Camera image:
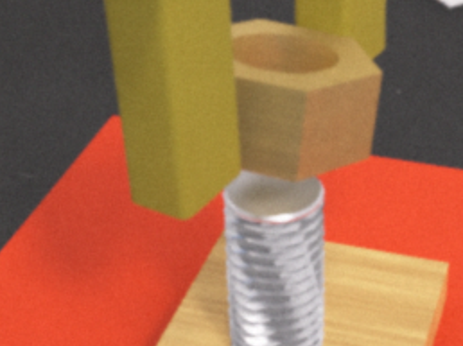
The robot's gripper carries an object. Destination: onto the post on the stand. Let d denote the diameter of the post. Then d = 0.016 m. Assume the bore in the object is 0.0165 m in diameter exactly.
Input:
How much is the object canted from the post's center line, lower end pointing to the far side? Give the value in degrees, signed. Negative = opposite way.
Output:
-9
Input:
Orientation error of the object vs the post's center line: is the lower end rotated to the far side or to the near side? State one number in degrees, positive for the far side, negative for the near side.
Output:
-9
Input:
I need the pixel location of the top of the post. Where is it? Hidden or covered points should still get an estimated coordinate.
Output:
(273, 188)
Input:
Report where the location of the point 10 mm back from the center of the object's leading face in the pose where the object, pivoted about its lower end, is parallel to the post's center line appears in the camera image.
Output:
(271, 80)
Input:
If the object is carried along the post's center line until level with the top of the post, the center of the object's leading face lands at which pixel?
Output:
(274, 189)
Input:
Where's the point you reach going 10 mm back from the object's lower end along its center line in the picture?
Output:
(279, 76)
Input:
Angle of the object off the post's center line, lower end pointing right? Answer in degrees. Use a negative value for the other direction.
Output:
-7
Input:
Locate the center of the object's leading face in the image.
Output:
(272, 139)
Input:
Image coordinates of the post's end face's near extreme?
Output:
(274, 216)
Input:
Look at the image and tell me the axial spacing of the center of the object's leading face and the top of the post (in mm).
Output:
9.0 mm
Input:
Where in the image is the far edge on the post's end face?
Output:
(273, 162)
